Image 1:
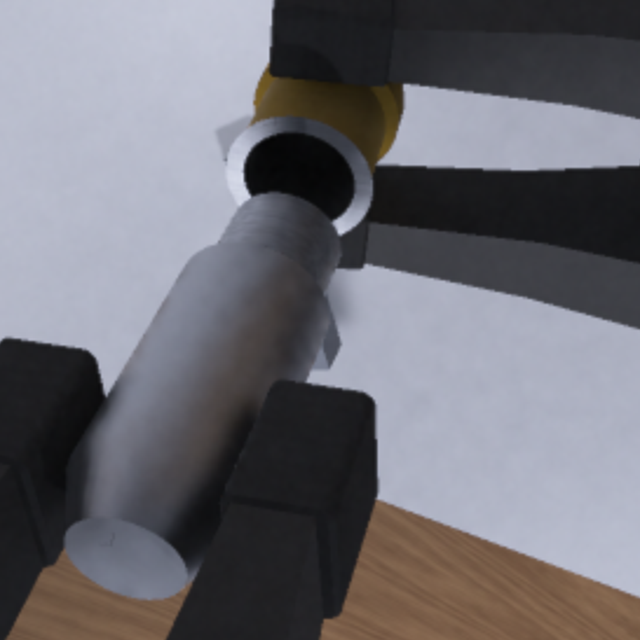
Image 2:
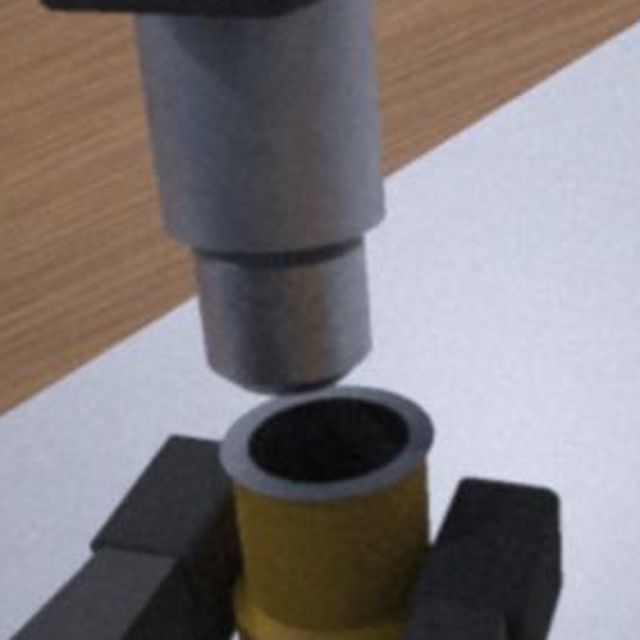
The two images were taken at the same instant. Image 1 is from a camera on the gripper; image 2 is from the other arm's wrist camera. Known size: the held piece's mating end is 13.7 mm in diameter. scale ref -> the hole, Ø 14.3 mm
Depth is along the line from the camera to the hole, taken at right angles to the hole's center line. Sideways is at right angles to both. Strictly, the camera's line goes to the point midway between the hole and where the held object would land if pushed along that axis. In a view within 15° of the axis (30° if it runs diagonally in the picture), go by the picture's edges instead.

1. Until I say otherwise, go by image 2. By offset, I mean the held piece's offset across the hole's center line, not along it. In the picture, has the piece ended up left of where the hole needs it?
Yes
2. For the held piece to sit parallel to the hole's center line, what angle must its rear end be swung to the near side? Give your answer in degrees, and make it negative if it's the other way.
5
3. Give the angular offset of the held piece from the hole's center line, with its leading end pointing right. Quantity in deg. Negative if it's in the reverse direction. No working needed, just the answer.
0
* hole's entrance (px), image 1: (299, 180)
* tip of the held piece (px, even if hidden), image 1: (291, 229)
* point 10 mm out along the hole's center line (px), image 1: (280, 226)
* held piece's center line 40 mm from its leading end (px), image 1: (165, 481)
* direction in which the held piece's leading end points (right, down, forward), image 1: [0.19, -0.59, 0.78]
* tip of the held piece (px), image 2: (293, 371)
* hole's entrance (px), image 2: (329, 438)
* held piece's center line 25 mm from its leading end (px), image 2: (263, 82)
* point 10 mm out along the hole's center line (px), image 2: (321, 340)
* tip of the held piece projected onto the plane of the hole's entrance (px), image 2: (300, 439)
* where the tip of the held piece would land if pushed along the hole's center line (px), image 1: (303, 197)
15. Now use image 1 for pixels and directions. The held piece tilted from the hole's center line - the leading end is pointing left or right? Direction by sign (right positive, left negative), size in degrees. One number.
4
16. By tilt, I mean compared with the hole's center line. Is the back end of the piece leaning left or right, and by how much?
Left, 4°
